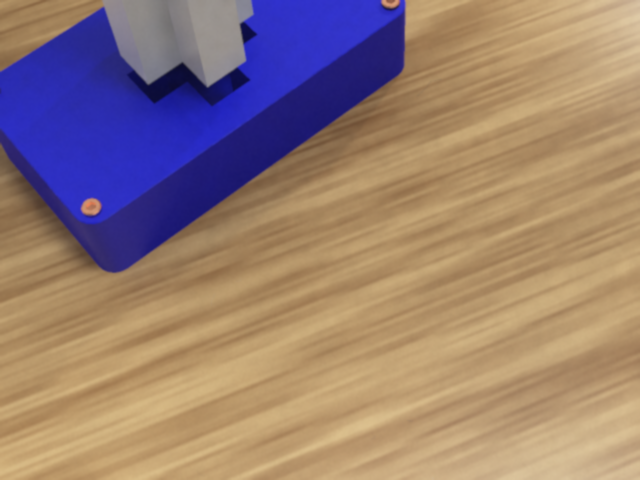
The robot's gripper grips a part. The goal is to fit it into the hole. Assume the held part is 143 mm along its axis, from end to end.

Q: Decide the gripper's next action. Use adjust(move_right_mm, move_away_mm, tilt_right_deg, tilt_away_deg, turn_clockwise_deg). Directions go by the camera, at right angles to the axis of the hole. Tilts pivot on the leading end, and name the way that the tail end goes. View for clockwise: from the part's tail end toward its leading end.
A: adjust(0.0, 0.0, 0, 0, 0)

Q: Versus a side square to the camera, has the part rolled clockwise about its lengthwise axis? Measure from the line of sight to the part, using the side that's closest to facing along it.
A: No

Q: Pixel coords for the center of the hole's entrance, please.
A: (192, 54)

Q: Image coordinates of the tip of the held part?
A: (188, 37)

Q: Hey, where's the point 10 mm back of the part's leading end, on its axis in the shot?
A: (183, 16)

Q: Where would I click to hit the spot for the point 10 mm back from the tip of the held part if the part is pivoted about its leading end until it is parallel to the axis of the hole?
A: (183, 16)

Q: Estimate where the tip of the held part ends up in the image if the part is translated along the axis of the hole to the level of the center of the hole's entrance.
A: (192, 54)
